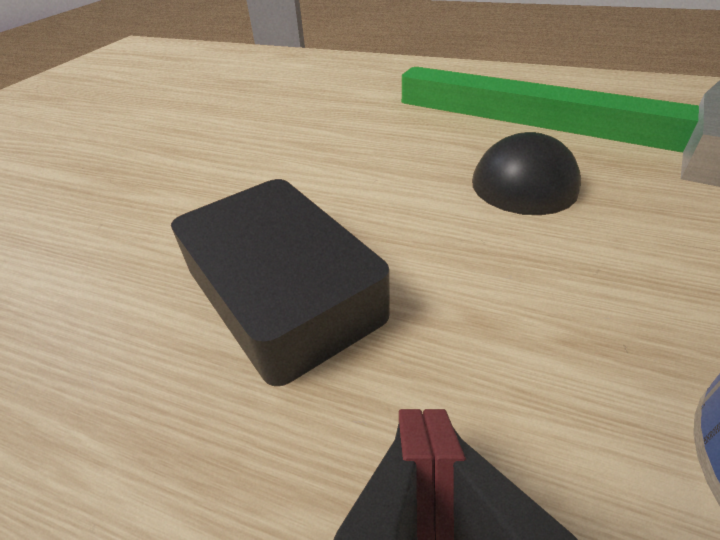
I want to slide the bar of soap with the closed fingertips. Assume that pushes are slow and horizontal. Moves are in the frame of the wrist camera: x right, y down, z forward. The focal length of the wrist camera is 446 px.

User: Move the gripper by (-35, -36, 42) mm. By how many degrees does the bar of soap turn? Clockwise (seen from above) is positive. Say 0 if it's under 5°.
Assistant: 0

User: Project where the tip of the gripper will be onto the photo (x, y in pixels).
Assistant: (311, 302)
